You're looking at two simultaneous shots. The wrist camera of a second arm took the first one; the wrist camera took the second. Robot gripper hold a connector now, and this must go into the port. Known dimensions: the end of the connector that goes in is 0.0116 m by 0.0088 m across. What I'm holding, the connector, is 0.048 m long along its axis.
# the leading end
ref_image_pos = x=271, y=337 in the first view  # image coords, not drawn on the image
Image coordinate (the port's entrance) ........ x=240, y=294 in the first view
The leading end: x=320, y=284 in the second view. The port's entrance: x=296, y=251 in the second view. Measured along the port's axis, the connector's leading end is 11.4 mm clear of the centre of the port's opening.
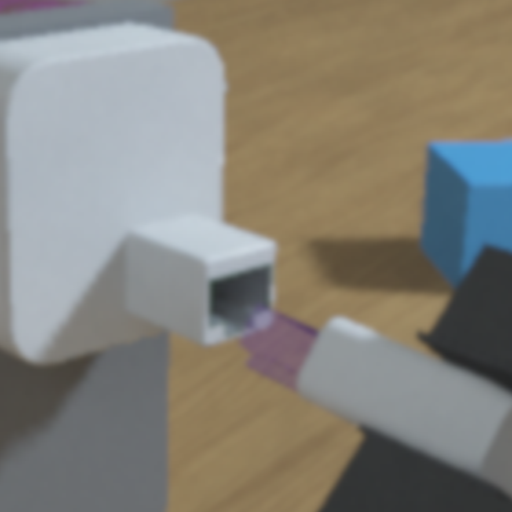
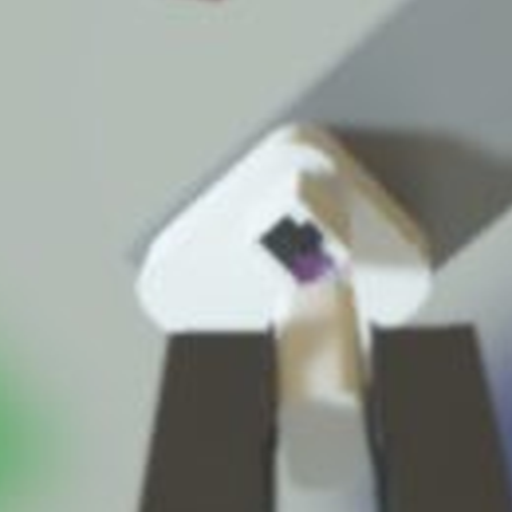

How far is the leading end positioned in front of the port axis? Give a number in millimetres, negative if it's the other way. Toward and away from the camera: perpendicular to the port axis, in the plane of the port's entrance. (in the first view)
+3
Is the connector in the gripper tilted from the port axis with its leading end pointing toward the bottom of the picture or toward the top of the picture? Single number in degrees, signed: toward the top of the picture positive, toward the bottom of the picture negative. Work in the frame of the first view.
+1
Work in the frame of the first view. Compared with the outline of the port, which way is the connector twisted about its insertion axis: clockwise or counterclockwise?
It's twisted clockwise.
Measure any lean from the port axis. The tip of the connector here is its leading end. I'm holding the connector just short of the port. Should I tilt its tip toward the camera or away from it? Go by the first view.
Toward the camera.
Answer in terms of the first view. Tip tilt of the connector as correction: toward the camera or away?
As correction, the tip should be tilted 3° toward the camera.
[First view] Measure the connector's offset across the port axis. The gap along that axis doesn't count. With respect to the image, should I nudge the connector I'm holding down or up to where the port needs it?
up
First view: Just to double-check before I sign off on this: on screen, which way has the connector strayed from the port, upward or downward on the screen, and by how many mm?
Downward, 4 mm
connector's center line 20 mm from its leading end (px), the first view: x=365, y=381
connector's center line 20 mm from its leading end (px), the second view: x=321, y=341
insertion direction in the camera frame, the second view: [0.04, -0.25, 0.97]
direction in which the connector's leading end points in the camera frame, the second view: [0.01, -0.29, 0.96]
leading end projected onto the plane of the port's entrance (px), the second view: x=321, y=259
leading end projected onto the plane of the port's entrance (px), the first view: x=219, y=315
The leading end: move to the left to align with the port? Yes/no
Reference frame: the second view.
yes
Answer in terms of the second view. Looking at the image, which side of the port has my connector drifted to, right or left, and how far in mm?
Right, 5 mm
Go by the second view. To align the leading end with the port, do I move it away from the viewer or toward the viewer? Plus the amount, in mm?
toward, 1 mm
